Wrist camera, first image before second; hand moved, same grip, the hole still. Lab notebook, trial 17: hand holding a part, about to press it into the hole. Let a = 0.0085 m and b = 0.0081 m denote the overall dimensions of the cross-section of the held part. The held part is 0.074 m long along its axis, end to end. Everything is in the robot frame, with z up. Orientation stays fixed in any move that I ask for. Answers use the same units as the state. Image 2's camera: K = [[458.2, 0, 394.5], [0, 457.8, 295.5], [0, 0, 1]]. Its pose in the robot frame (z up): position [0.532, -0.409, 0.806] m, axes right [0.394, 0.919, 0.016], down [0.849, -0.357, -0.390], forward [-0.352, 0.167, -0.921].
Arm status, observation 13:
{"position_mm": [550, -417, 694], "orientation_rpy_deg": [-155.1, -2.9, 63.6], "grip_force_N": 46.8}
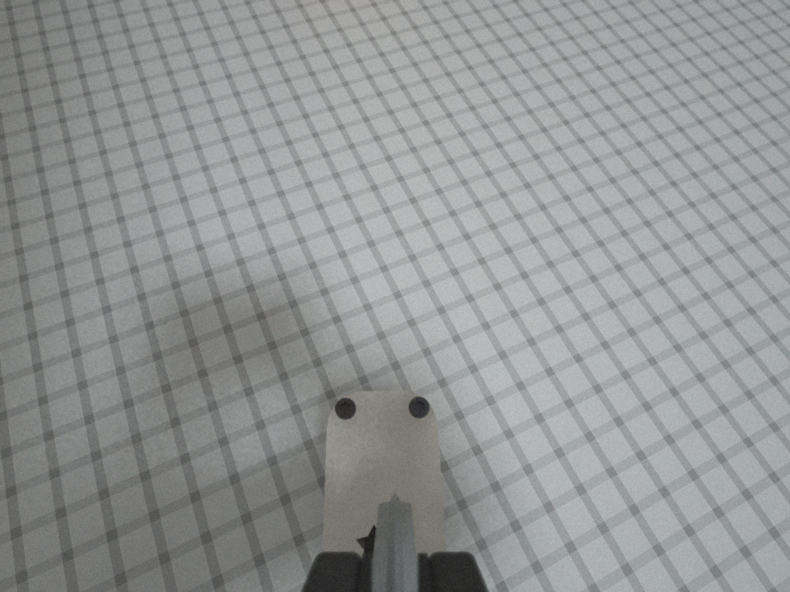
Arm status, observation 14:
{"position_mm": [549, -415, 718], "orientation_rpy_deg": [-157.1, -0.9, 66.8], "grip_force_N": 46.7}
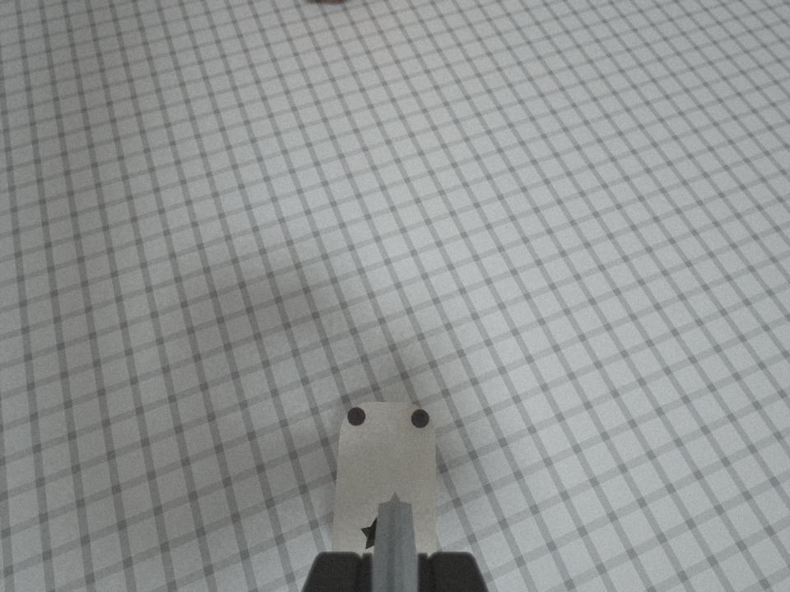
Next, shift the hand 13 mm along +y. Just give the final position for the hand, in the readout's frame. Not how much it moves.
[549, -402, 718]
